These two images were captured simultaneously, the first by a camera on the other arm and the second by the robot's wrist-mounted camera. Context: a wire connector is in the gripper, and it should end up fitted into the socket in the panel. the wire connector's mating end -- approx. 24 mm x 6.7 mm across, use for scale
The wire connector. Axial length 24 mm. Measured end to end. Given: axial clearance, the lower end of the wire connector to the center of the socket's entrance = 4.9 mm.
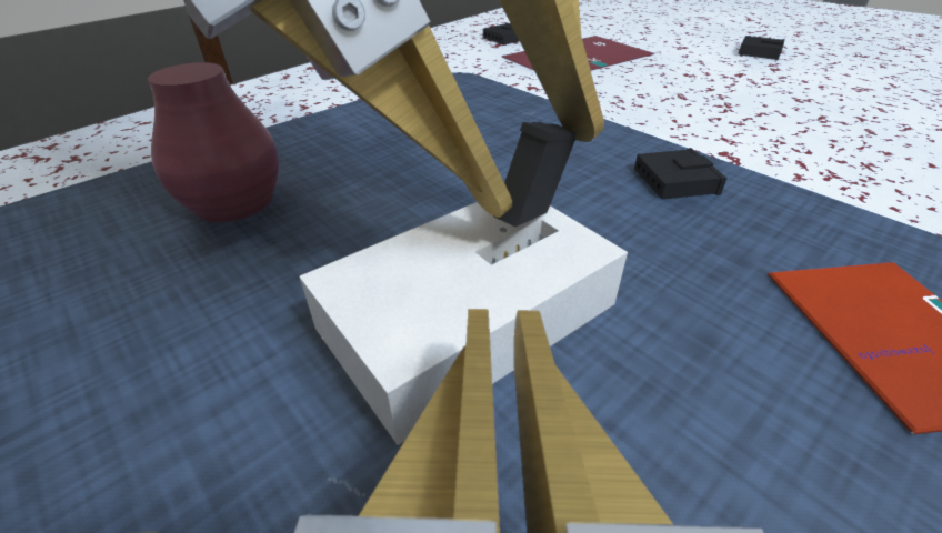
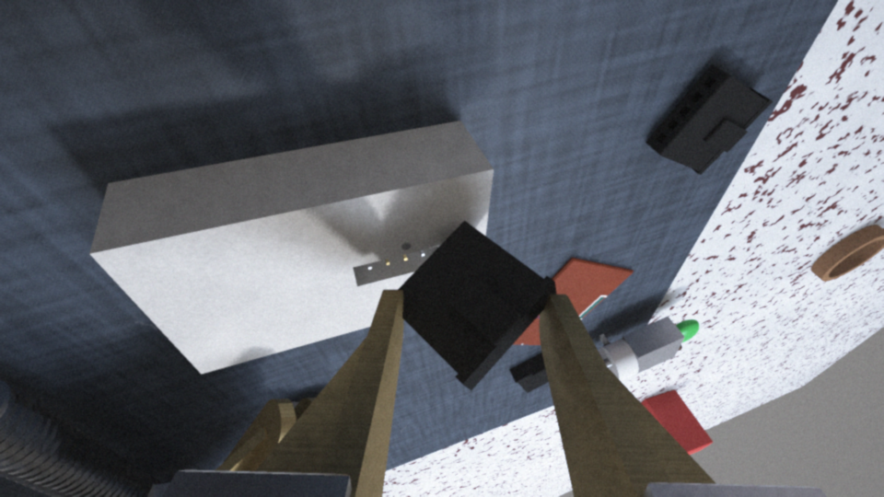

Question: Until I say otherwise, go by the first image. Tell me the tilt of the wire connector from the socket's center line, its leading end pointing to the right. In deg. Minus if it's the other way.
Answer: -16

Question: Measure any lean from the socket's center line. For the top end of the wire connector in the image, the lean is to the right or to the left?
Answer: right

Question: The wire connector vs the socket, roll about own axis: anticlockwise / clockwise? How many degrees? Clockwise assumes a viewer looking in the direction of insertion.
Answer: 22 deg anticlockwise

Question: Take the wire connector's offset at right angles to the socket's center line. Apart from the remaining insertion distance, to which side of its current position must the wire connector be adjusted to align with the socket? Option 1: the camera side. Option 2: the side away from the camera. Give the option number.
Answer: 1

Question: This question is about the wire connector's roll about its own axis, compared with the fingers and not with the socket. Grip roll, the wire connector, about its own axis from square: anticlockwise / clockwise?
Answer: anticlockwise

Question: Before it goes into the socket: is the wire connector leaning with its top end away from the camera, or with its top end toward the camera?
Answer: away

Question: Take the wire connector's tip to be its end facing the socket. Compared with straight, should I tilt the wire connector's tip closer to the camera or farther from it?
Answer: Farther from the camera.
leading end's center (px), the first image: (521, 215)
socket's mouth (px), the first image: (518, 241)
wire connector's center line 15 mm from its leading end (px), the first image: (541, 162)
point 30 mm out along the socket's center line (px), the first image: (525, 135)
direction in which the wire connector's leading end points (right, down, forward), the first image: [-0.29, 0.87, 0.39]
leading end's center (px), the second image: (430, 266)
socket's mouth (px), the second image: (407, 264)
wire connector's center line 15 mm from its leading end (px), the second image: (479, 308)
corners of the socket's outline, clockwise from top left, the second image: (352, 267), (457, 241), (456, 261), (357, 286)
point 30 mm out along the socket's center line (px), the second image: (451, 381)
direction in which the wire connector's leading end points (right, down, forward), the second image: [-0.67, -0.55, 0.49]
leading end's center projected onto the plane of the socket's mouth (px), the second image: (423, 250)
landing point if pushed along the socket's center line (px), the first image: (520, 230)

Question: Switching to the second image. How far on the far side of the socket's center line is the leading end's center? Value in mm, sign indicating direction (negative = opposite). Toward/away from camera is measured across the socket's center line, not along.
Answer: -2.5

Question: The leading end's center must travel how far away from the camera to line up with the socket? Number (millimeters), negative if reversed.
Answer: +2.5
